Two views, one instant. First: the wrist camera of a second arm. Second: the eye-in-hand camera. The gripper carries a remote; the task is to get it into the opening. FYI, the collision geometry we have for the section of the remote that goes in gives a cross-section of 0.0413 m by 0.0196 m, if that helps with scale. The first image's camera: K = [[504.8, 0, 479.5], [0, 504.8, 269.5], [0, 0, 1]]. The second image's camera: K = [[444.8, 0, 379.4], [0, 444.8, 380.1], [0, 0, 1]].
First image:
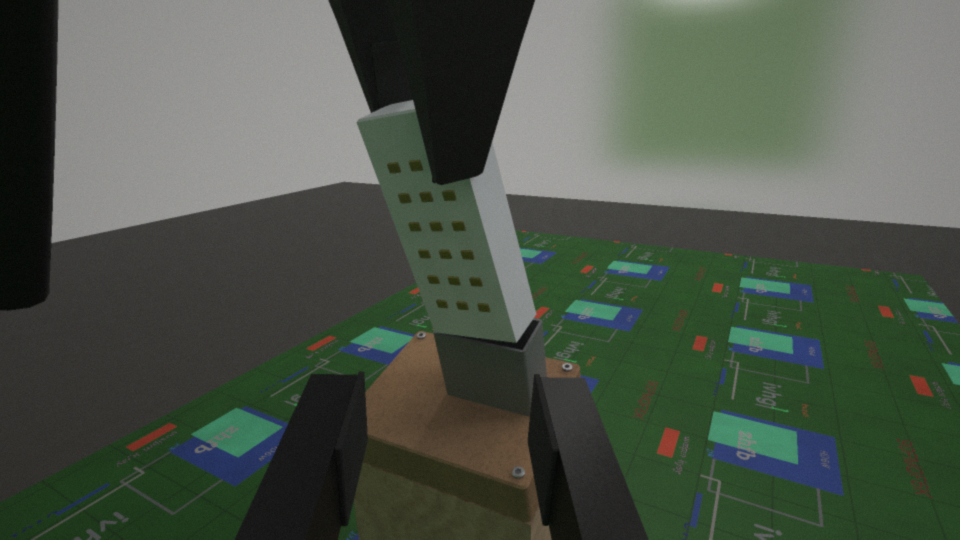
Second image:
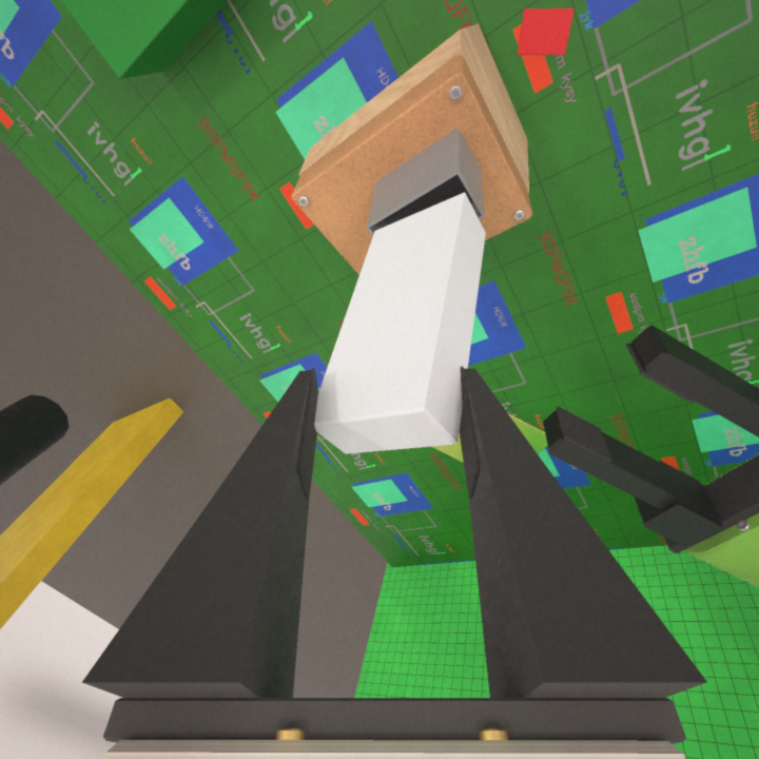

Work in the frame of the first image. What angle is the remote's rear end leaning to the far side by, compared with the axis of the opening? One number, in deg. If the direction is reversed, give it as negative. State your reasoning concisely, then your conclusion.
If it were straight, the remote would be seen about 53° from end-on
It's seen about 57° from end-on
Its rear end leans 57 - 53 = 4° to the far side, so its tip points to the near side
So: 4
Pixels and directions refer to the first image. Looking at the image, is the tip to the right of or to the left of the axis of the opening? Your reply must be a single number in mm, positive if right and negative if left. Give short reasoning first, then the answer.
Tip at [485, 324], opening at [487, 326]
Gap along the axis ≈ 3.2 mm
Pushed straight in, it lands at [485, 330]
Its miss has a component of 1.9 px left
Scale that way ≈ 2.27 px/mm
Offset = 1.9 / 2.27 = 0.8 mm
So: -0.8
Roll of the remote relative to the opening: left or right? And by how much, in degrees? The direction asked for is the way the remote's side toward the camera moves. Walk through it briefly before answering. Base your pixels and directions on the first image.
Across its tip, its midline runs from [448, 320] to [525, 329]
Matched to the opening, that would run from [447, 322] to [526, 327]
So it's rolled about 3° left
So: Left, 3°
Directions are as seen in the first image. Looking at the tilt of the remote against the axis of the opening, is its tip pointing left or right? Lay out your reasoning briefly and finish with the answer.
Tip at [485, 324]
50 mm back along its center line: [452, 221]
If it were straight, that would be at [468, 221]
The difference has a component of 16.0 px left
At about 2.58 px/mm, that's 16.0 / 2.58 = 6.2 mm
Its rear end leans asin(6.2 / 50) = 7° that way, so its tip points right
So: Right
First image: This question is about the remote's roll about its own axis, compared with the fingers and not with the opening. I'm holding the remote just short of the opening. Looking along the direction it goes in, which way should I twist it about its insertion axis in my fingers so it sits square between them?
Clockwise
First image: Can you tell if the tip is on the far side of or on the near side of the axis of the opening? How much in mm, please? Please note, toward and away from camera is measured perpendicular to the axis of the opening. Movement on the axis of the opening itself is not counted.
Near side, 2.9 mm
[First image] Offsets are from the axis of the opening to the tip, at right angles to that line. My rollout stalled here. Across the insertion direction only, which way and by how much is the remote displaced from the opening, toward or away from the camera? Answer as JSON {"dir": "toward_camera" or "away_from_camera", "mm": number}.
{"dir": "toward_camera", "mm": 2.9}
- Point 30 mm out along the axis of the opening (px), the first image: [478, 269]
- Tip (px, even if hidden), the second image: [429, 230]
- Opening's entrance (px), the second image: [424, 221]
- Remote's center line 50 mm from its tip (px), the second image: [407, 320]
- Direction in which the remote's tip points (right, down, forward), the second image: [0.21, -0.81, 0.54]
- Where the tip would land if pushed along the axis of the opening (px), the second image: [429, 226]
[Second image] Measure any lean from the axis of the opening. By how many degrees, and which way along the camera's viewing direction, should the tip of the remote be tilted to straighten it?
5° away from the camera
